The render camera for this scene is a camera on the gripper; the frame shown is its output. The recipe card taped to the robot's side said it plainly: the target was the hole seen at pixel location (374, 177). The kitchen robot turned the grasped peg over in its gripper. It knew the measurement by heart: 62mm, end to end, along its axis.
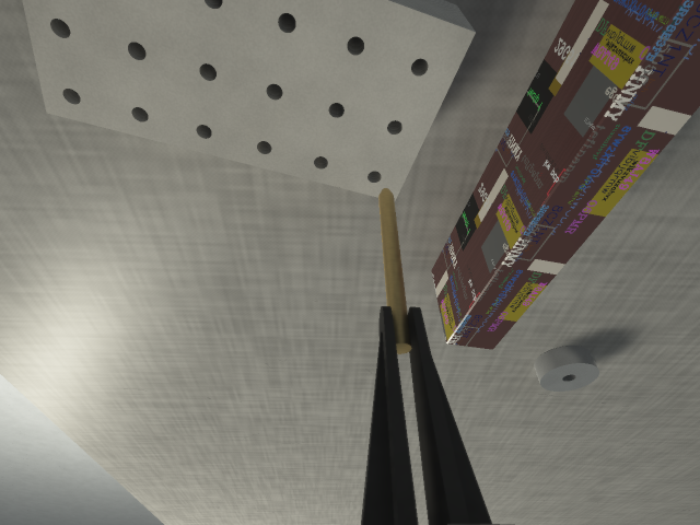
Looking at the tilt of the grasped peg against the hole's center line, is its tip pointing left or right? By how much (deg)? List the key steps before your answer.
Tip at (385, 191)
50 mm back along its center line: (397, 309)
If it were straight, that would be at (398, 303)
The difference has a component of 1.8 px left
At about 3.8 px/mm, that's 1.8 / 3.8 = 0.5 mm
Its rear end leans asin(0.5 / 50) = 1° that way, so its tip points right
Final answer: right, 1 deg
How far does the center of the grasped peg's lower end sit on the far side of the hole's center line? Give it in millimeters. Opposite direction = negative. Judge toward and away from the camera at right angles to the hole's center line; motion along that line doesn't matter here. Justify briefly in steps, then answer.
Tip at (385, 191), hole at (374, 177)
Gap along the axis ≈ 21.9 mm
Pushed straight in, it lands at (381, 158)
Its miss has a component of 17.8 px to the near side
Scale that way ≈ 2.2 px/mm
Offset = 17.8 / 2.2 = 8.1 mm
Final answer: -8.1
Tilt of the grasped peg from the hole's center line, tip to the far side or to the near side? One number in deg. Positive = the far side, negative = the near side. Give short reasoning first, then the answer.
Tip at (385, 191)
50 mm back along its center line: (397, 309)
If it were straight, that would be at (398, 303)
The difference has a component of 5.9 px to the far side
At about 2.38 px/mm, that's 5.9 / 2.38 = 2.5 mm
Its rear end leans asin(2.5 / 50) = 3° that way, so its tip points to the near side
Final answer: -3
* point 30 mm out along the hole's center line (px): (378, 225)
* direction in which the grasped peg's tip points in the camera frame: [0.00, -0.74, 0.67]
